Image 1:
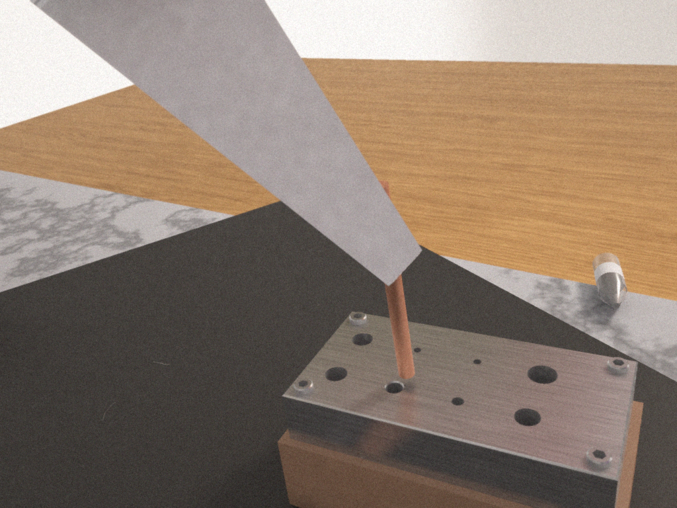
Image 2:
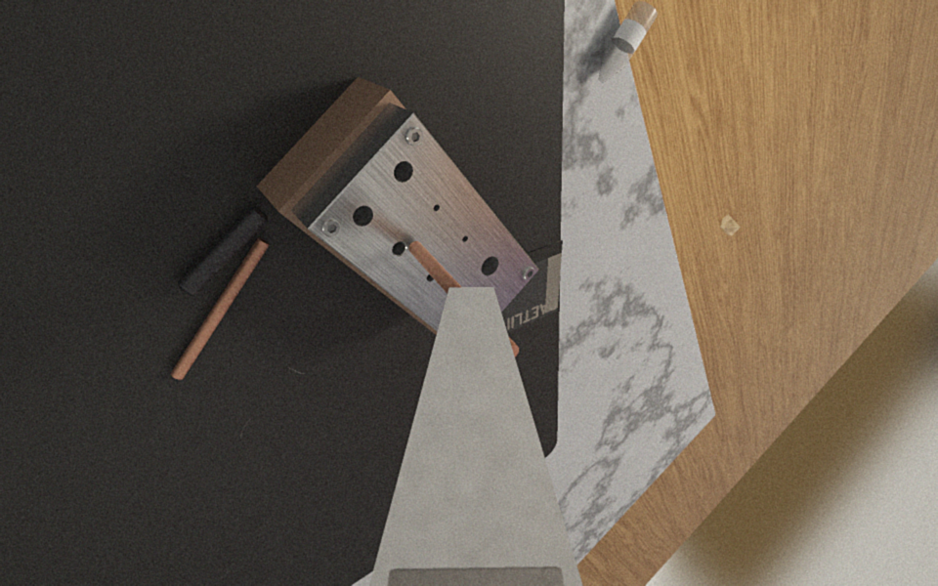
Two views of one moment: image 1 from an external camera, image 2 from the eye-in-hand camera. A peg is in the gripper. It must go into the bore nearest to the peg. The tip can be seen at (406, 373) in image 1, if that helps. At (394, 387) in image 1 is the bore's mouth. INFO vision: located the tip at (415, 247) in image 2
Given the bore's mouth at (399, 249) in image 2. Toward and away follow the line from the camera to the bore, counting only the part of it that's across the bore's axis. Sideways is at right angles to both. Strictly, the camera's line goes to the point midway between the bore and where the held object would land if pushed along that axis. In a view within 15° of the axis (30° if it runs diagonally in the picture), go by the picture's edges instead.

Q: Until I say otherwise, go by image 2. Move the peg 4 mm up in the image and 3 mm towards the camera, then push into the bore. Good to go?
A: Not yet. That move goes the wrong way. Tilt the peg's tail end 5° up in the image, pivoting on its tip. Move the peg 4 mm down in the image and 3 mm towards the camera. Then push it straight in.
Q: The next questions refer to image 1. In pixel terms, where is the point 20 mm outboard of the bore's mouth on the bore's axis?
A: (389, 337)
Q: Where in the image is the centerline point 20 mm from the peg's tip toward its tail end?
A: (399, 325)
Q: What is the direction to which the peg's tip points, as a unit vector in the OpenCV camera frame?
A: [0.16, 0.84, 0.51]
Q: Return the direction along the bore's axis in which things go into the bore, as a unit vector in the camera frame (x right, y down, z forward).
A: [0.11, 0.88, 0.46]
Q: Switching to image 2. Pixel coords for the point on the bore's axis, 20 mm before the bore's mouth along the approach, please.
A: (424, 270)
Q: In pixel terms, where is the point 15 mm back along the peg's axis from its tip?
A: (431, 265)
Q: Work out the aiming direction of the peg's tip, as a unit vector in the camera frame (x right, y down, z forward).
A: [-0.48, -0.50, 0.72]
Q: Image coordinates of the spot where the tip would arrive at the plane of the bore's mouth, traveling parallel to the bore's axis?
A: (411, 244)
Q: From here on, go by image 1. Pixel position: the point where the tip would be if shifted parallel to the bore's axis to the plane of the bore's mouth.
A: (407, 380)
